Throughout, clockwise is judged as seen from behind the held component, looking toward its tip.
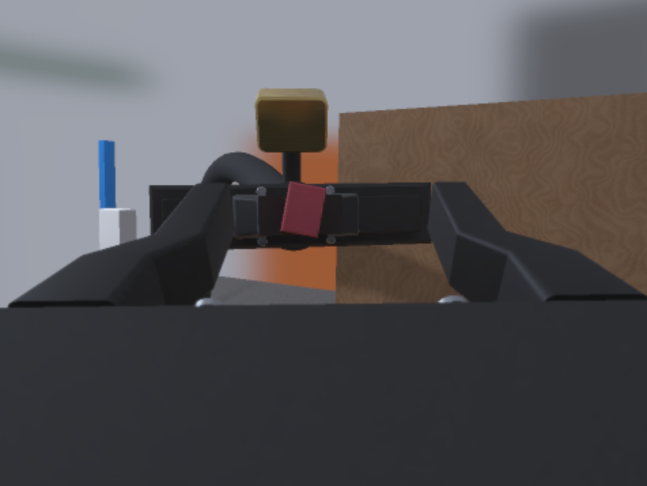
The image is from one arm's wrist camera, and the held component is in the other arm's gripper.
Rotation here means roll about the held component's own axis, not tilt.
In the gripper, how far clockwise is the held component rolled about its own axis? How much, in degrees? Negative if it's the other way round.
-12
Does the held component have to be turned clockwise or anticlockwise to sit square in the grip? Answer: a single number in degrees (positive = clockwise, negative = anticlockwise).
12
